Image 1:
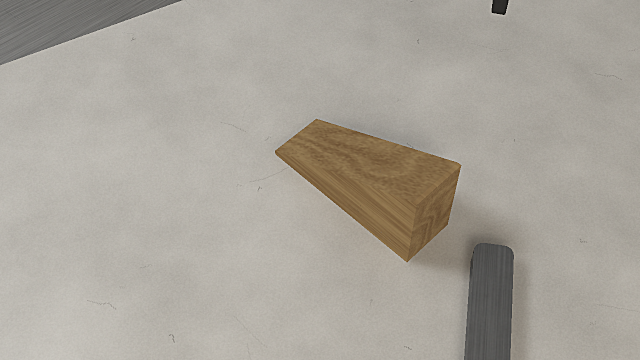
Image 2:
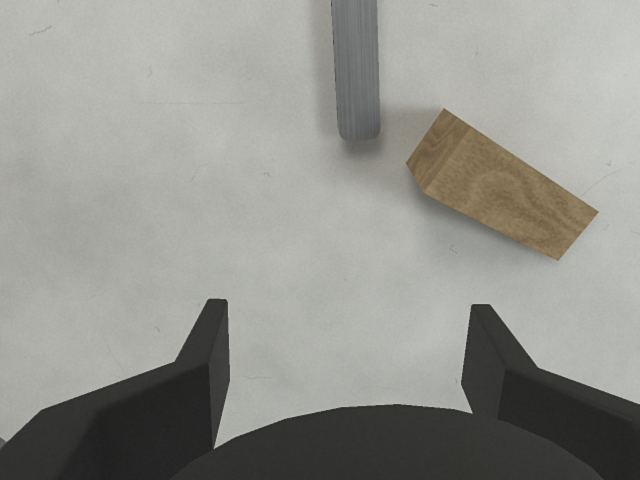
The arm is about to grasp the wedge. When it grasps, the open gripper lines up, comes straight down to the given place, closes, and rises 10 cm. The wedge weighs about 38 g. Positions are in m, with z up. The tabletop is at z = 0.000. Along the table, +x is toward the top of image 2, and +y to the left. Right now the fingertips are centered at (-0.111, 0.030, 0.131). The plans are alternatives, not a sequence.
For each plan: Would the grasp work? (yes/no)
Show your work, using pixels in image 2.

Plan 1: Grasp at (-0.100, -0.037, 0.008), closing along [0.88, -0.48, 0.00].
Open fingertips: (450, 229) and (526, 115)
Their height above the table: 0.008 m
Way in: clear.
The fingers overlap it by 0.030 m from their tips.
Width at the pads: 0.029 m
Once gripped, the pads press on it head-on.
Weight: about 38 g
Center of mass: (490, 181), 0.000 m horizontally from the middle of where it's gripped
The pads can hold that.
Answer: yes

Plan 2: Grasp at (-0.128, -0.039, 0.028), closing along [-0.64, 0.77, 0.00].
Open fingertips: (440, 290) and (555, 208)
Their height above the table: 0.028 m
Way in: clear.
The fingers overlap it by 0.001 m from their tips.
They meet a corner or a slope.
That's too steep for friction to hold.
Answer: no
